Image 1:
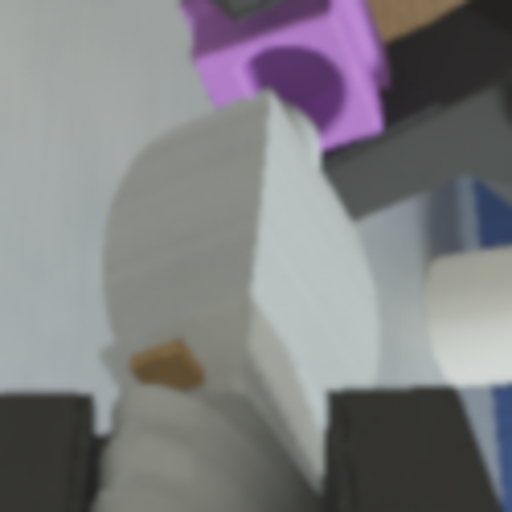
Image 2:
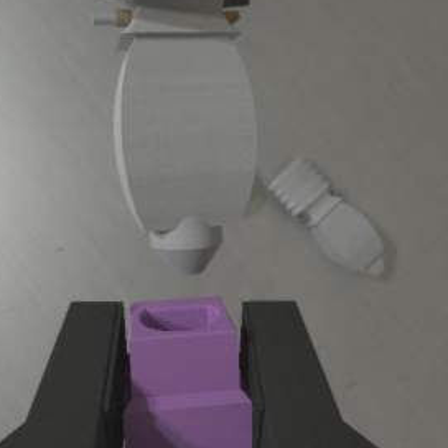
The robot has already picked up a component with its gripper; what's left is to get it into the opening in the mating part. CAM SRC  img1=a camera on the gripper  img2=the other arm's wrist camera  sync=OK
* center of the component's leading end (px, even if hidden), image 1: (260, 120)
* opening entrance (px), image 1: (287, 95)
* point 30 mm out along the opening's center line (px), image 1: (292, 270)
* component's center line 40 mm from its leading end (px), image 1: (233, 403)
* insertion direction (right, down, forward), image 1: [0.03, -0.46, 0.89]
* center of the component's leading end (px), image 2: (188, 271)
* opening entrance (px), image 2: (179, 314)
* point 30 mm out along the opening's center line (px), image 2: (170, 140)
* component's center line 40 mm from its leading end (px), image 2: (176, 46)
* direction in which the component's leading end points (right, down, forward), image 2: [0.05, 1.00, -0.02]
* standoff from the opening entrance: 6.7 mm
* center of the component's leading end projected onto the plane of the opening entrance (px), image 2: (190, 308)
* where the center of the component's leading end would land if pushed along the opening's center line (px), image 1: (261, 87)

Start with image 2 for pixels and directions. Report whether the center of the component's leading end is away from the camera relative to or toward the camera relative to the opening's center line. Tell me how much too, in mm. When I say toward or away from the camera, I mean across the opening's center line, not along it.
away, 2.5 mm

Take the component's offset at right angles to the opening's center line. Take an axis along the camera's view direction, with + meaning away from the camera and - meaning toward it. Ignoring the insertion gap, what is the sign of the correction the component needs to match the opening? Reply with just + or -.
-

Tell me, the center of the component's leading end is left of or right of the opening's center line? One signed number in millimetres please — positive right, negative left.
2.0

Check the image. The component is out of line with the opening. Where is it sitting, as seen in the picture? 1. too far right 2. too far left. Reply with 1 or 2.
1

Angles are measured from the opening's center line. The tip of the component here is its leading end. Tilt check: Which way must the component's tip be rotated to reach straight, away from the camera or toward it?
The tip must be rotated 3.3° away from the camera.

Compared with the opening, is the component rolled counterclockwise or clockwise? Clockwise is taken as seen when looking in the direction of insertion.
counterclockwise

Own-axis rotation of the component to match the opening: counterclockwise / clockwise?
clockwise

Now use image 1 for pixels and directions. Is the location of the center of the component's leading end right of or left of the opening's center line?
left

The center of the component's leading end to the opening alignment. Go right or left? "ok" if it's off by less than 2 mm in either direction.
right

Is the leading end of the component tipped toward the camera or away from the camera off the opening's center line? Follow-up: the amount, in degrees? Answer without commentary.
toward, 1.2°
